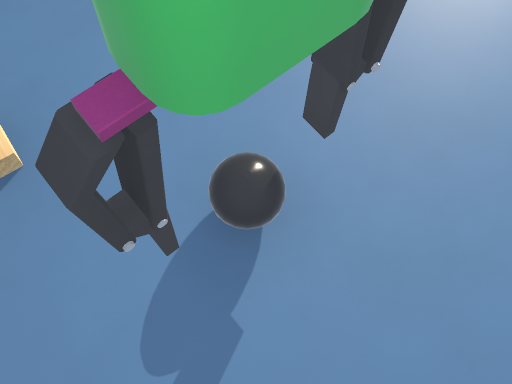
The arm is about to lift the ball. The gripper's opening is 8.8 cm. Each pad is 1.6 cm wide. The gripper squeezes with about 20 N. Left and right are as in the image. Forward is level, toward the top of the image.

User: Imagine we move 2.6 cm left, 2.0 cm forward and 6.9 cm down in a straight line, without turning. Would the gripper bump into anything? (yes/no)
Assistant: yes
